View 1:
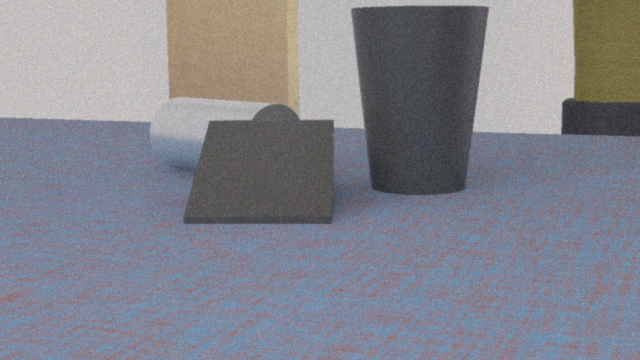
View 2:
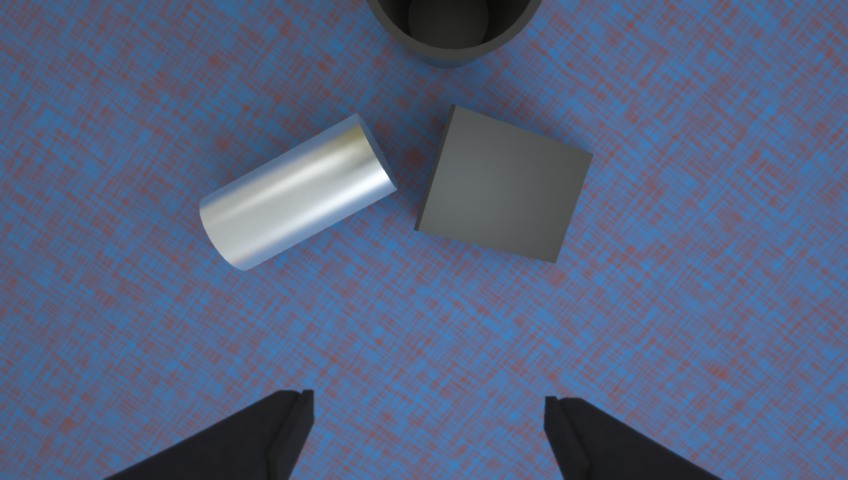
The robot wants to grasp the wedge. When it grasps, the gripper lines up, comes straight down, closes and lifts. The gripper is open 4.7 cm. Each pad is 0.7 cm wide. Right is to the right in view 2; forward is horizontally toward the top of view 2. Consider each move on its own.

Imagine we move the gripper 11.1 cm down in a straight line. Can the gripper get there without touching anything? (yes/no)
yes

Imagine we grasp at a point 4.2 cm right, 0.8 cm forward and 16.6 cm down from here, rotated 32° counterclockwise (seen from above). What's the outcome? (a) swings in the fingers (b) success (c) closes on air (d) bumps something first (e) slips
e

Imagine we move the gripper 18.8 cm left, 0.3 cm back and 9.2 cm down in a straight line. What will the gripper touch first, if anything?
Nothing
